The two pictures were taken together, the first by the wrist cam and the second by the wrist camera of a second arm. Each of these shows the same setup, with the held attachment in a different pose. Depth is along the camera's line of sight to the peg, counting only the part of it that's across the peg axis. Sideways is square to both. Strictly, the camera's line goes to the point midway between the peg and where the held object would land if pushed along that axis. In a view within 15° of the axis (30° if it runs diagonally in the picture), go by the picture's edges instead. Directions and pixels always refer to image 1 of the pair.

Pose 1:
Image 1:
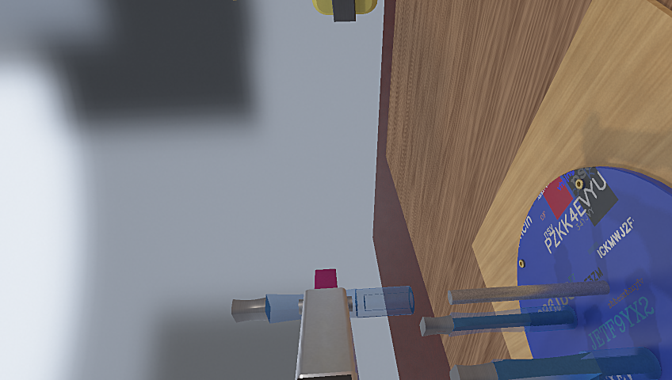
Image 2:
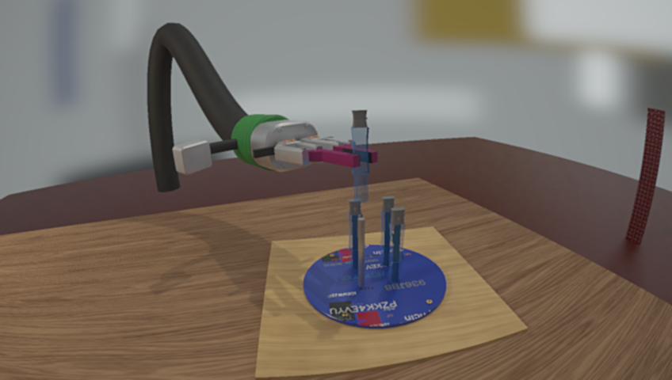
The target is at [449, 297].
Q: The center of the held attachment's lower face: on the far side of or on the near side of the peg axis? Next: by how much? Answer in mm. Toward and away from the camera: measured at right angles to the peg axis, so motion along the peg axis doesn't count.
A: 0 mm
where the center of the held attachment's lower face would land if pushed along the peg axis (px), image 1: [449, 297]
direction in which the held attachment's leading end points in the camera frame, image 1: [1.00, -0.05, 0.04]

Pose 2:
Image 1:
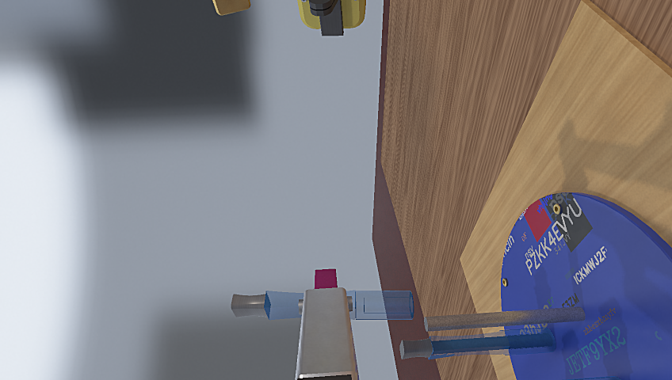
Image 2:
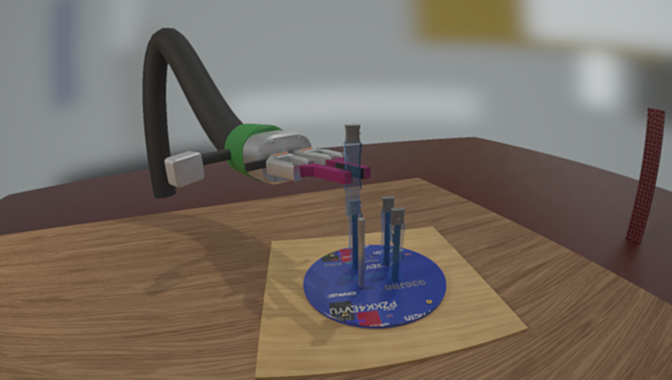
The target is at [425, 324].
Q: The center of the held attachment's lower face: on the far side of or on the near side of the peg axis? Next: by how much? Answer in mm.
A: 6 mm to the near side
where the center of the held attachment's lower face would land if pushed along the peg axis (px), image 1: [426, 303]
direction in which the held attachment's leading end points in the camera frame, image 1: [1.00, -0.01, -0.01]

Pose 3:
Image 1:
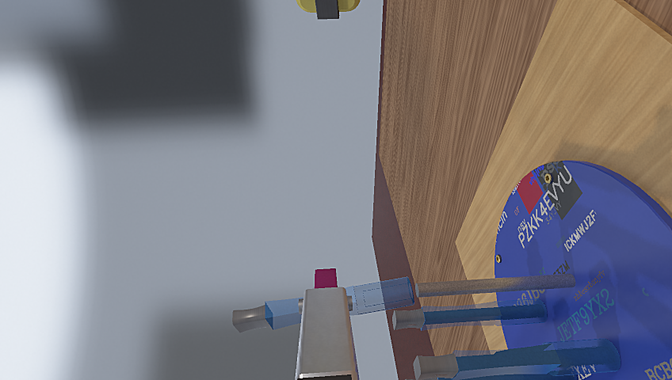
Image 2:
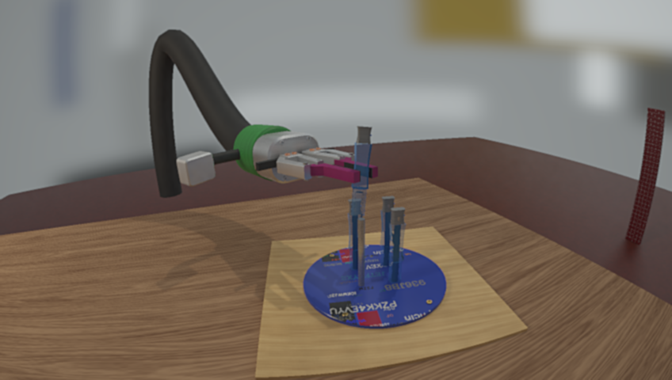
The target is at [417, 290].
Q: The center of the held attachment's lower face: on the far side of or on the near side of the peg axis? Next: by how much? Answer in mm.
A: 3 mm to the near side
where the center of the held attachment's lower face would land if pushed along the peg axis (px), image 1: [418, 290]
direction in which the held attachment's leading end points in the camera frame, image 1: [0.98, -0.18, 0.00]

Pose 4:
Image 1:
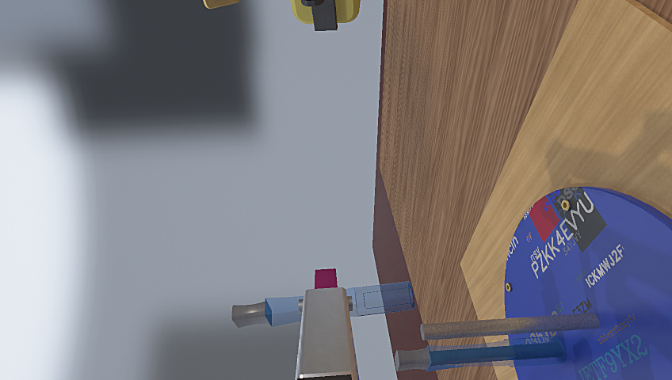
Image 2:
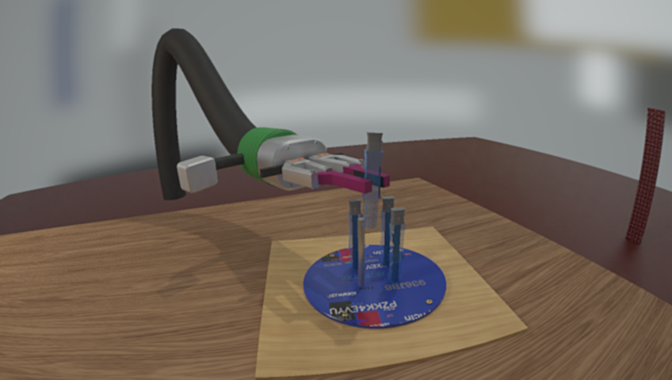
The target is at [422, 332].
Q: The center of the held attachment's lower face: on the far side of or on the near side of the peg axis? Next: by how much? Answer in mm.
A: 10 mm to the far side
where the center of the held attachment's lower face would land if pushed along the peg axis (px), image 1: [412, 295]
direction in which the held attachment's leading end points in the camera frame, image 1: [0.99, -0.12, 0.01]

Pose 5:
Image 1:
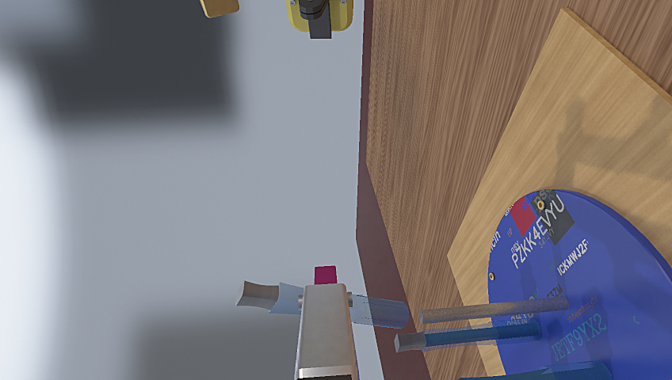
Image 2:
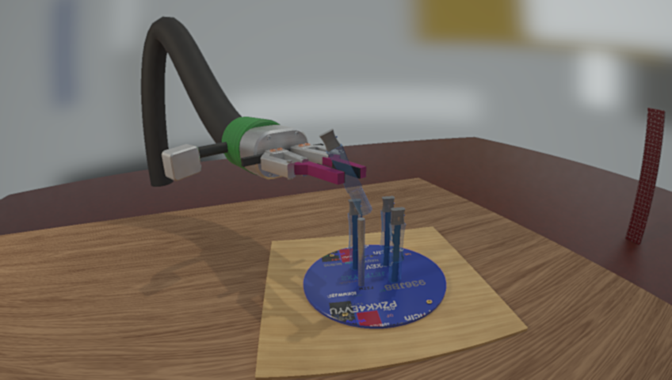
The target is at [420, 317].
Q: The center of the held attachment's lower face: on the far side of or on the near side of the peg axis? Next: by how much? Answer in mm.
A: 4 mm to the far side
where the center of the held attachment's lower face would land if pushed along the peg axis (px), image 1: [417, 313]
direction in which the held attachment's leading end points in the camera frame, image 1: [0.90, 0.24, 0.36]

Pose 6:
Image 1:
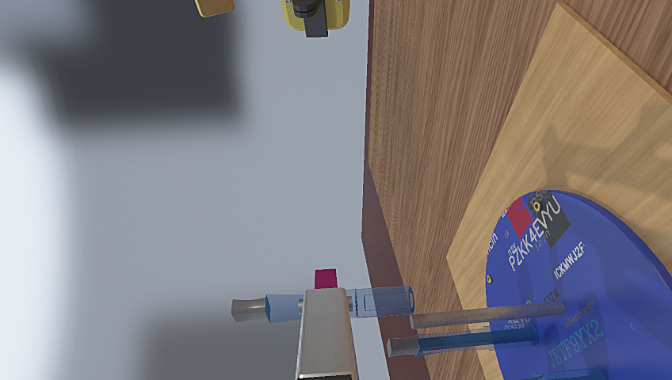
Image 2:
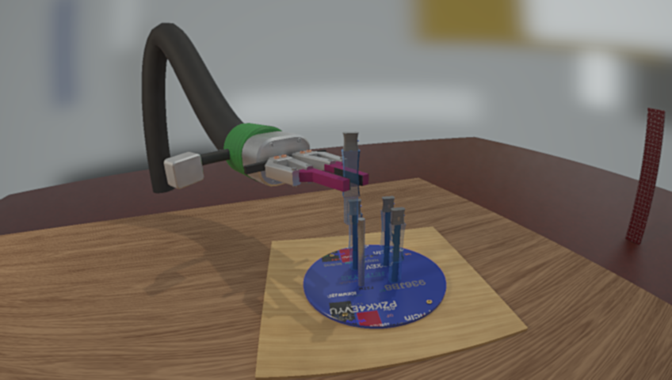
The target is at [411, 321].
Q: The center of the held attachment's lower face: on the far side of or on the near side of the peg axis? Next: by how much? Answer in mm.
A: 7 mm to the near side
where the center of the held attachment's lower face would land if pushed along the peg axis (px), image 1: [412, 299]
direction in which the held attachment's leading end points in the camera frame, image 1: [1.00, -0.05, 0.04]
